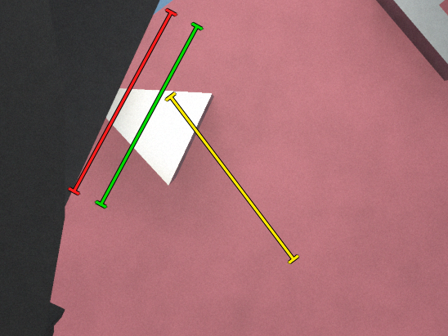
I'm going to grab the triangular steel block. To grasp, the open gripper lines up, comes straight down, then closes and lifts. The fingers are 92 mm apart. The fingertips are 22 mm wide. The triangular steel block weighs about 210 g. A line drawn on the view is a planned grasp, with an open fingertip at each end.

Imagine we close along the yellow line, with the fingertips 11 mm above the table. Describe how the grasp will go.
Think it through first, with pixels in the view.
Open fingertips: (170, 96) and (293, 259)
Way in: a finger hits the triangular steel block at (117, 129).
Answer: A finger hits the triangular steel block on the way in.
